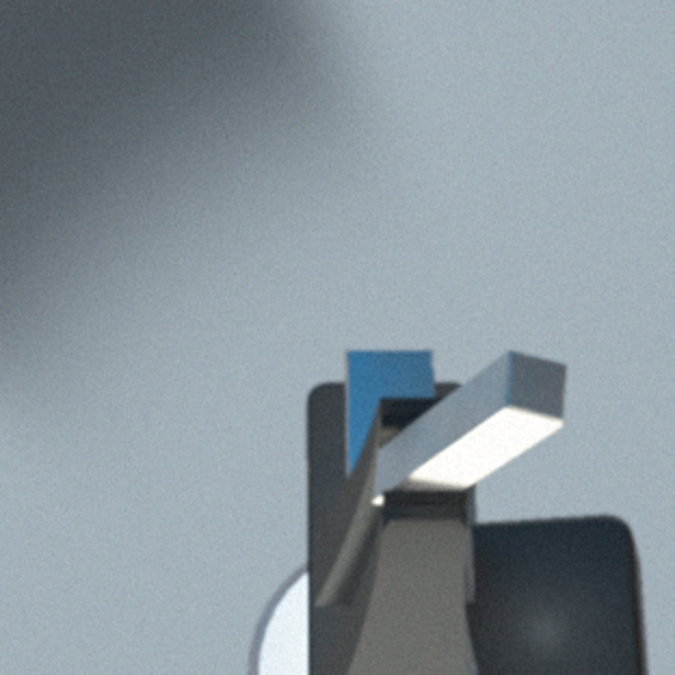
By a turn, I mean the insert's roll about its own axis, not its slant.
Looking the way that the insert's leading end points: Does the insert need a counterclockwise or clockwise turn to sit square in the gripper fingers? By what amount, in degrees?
clockwise, 7°
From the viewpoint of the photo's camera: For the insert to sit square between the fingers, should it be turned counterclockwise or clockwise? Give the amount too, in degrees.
counterclockwise, 7°
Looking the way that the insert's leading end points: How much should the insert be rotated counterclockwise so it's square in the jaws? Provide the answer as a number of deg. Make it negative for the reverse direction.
-7
